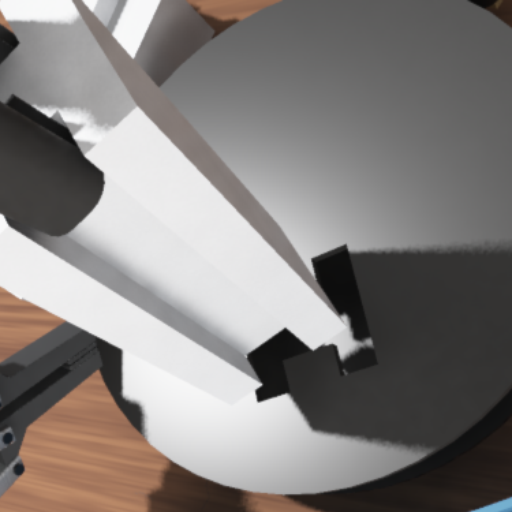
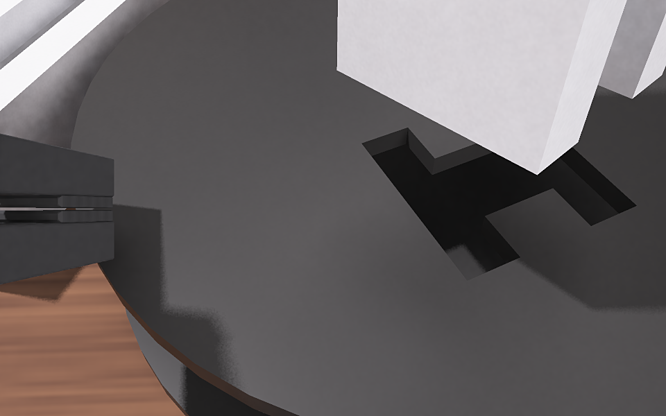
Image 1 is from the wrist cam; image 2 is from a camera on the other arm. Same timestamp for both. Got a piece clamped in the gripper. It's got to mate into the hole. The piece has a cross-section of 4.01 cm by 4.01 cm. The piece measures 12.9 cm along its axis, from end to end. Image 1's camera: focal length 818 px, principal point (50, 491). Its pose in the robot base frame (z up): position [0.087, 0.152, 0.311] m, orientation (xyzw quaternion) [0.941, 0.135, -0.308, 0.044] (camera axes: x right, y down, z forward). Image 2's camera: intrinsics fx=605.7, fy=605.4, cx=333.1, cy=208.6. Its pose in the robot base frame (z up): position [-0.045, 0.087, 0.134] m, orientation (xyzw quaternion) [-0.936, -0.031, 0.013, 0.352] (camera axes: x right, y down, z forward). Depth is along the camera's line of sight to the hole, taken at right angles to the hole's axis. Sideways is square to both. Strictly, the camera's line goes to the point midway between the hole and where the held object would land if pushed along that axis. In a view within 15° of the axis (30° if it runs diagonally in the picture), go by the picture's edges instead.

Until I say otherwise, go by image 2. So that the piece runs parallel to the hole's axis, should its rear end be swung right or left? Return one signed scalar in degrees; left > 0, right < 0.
-2
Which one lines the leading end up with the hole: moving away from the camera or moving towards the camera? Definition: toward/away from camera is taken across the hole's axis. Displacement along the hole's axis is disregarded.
away
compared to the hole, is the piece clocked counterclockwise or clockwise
counterclockwise
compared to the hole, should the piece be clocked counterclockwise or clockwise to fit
clockwise
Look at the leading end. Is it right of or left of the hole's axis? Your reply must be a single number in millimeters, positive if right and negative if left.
-3.5
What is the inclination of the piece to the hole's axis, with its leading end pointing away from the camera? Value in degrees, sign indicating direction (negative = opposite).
-6
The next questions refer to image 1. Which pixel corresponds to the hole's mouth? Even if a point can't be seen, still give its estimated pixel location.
(300, 326)
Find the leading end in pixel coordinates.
(255, 316)
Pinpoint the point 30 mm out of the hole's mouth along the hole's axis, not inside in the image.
(266, 309)
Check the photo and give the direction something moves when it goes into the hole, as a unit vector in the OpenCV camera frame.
[0.59, 0.00, 0.81]
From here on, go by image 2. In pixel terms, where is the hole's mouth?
(492, 173)
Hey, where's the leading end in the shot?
(499, 72)
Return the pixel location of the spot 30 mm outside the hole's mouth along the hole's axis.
(526, 50)
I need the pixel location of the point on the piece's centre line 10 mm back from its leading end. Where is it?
(510, 18)
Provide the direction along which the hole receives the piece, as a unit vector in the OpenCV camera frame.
[0.00, 0.66, 0.75]
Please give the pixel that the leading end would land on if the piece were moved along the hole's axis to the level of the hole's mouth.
(473, 179)
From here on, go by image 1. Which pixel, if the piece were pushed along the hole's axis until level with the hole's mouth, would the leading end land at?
(286, 330)
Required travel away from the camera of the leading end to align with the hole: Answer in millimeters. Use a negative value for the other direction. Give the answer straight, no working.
-3.6
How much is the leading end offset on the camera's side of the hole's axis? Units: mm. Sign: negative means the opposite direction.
-3.6
